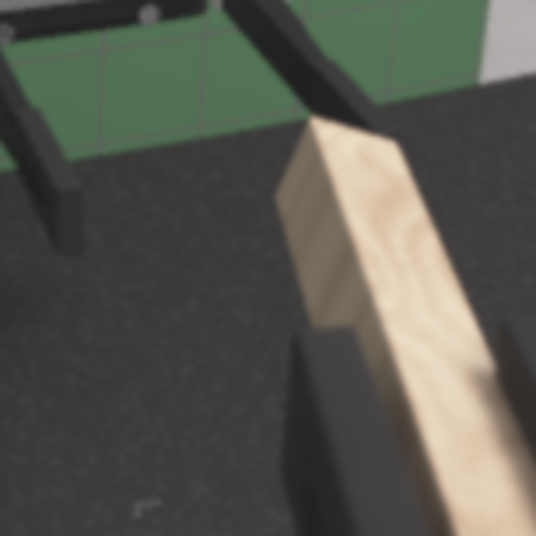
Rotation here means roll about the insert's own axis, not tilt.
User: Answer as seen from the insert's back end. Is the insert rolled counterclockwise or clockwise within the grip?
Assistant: Clockwise

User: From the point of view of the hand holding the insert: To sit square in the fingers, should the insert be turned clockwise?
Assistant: No

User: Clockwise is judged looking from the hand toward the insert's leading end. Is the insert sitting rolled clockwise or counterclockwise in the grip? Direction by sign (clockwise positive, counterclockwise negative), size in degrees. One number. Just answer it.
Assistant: 19

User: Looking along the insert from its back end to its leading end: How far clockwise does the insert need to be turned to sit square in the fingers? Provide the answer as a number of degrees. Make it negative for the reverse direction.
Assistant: -19
